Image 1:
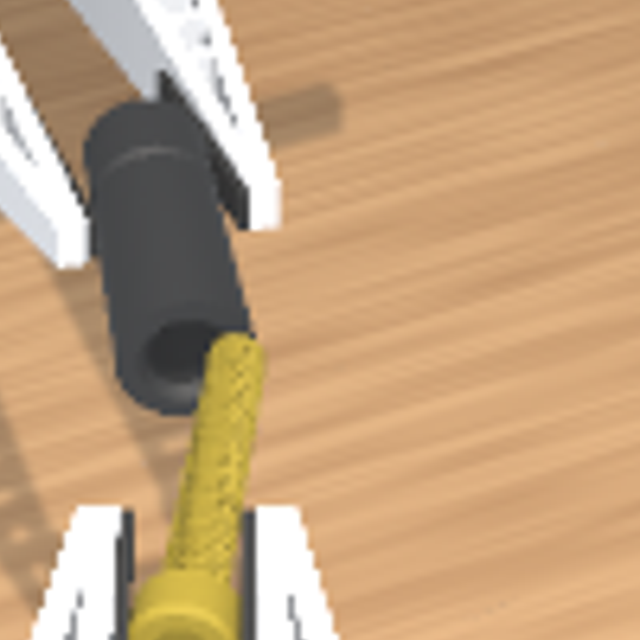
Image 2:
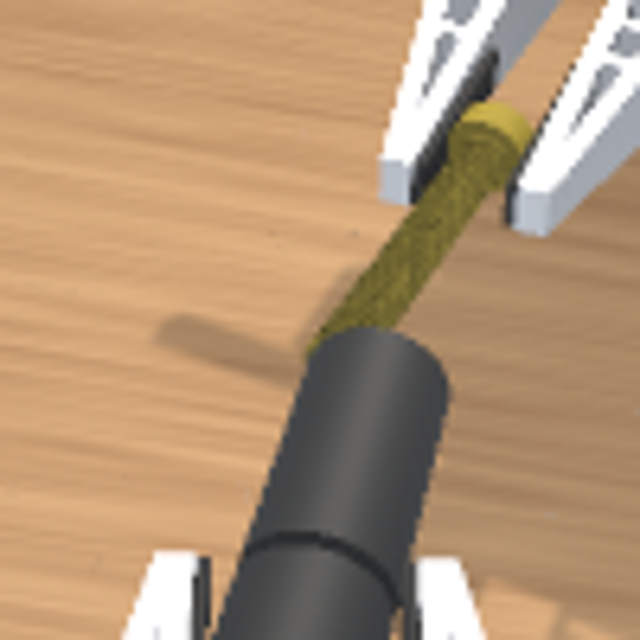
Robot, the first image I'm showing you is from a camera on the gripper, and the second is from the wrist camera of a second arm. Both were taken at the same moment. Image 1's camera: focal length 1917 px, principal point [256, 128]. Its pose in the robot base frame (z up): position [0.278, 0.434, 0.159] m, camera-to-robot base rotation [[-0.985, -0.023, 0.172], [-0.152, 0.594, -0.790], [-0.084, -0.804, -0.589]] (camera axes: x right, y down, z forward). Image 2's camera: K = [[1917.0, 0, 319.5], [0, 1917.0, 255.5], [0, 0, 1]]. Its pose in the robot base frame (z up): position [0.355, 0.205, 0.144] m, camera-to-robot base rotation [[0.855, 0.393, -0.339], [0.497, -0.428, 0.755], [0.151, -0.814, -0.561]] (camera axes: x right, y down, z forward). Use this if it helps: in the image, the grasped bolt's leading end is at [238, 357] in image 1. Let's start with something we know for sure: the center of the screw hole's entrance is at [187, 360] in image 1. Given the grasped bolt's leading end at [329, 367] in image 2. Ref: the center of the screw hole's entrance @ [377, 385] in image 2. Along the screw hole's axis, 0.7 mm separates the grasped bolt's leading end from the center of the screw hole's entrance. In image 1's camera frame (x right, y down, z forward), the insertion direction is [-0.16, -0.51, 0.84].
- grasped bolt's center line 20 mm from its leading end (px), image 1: [209, 508]
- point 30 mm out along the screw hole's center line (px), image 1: [241, 623]
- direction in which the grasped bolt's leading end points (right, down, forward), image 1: [0.10, -0.45, 0.89]
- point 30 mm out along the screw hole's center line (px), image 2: [439, 180]
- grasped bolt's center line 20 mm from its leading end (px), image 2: [431, 227]
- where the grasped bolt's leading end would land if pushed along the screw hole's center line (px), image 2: [327, 373]
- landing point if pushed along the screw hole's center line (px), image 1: [236, 351]

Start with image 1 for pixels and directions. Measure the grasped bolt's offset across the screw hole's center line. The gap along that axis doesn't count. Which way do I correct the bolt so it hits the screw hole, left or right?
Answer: left

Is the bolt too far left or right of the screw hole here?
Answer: right

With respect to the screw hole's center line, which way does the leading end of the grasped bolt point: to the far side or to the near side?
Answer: far side

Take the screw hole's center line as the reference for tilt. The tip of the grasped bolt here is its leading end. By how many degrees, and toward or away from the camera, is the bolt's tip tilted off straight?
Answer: 6.7 degrees, away from the camera.
